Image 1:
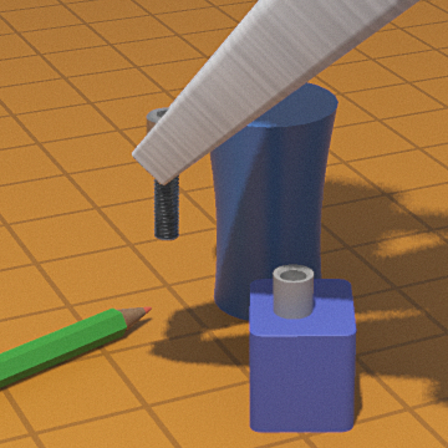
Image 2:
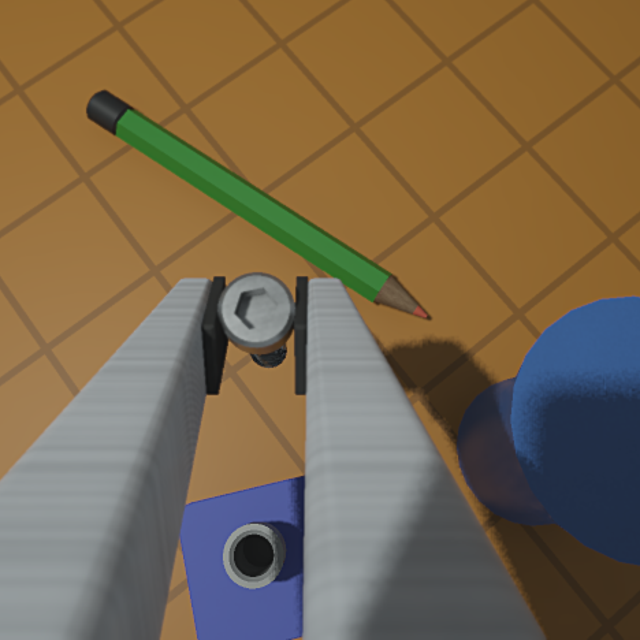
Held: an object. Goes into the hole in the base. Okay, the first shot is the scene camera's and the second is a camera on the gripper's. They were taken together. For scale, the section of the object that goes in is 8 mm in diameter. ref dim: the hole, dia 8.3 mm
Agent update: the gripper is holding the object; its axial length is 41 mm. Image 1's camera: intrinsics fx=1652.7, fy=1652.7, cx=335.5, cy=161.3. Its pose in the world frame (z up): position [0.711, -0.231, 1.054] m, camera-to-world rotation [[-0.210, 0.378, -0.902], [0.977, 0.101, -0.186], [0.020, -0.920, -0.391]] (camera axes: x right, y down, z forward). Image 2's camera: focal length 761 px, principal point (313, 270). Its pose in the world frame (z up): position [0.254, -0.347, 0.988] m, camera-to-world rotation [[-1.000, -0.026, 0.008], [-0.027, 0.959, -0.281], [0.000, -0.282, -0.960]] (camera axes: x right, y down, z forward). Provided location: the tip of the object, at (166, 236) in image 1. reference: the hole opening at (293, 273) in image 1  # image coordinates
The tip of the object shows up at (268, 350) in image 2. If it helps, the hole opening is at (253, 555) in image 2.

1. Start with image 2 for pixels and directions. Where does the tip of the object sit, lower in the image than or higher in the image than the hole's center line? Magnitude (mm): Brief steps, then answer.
Tip at (268, 350), hole at (253, 555)
Gap along the axis ≈ 7.1 mm
Pushed straight in, it lands at (270, 355)
Its miss has a component of 199.7 px up in the image
Scale that way ≈ 4.84 px/mm
Offset = 199.7 / 4.84 = 41.3 mm
Final answer: higher, 41.3 mm

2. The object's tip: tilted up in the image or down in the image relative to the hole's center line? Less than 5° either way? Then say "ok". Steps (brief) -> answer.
Tip at (268, 350)
30 mm back along its center line: (260, 321)
If it were straight, that would be at (259, 318)
The difference has a component of 3.4 px down in the image
At about 5.65 px/mm, that's 3.4 / 5.65 = 0.6 mm
Its tail end leans asin(0.6 / 30) = 1° that way, so its tip points up in the image
Final answer: ok

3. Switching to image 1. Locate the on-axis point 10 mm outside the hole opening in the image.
(293, 244)

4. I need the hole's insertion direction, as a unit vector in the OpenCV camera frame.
[-0.02, 0.92, 0.39]

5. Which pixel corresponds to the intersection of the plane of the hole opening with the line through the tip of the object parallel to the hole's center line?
(167, 256)
